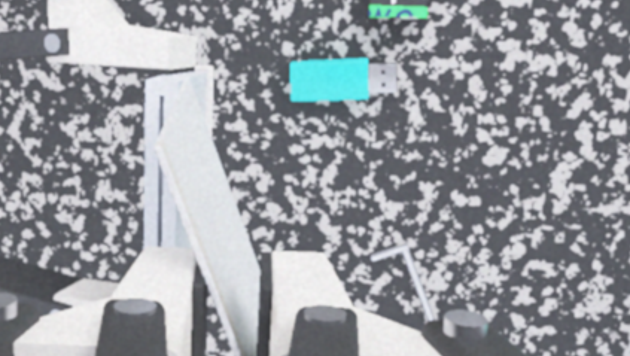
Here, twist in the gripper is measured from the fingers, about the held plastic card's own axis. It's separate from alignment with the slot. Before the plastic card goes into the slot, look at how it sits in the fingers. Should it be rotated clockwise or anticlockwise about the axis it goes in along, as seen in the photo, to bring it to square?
It should be rotated clockwise.

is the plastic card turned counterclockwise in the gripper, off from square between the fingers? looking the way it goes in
yes

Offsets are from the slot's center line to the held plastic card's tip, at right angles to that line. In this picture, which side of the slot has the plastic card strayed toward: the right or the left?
It has strayed toward the right.

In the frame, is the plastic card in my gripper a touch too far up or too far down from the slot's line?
up

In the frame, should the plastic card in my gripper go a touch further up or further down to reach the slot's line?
down

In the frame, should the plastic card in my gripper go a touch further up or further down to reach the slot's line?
down

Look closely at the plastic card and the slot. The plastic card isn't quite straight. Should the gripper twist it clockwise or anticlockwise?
clockwise

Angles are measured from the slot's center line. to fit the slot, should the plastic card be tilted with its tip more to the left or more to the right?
right

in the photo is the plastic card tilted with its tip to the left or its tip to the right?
left

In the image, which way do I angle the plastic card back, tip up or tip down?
Tip down

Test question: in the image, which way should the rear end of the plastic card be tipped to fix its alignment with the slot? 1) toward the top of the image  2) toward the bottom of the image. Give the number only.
1
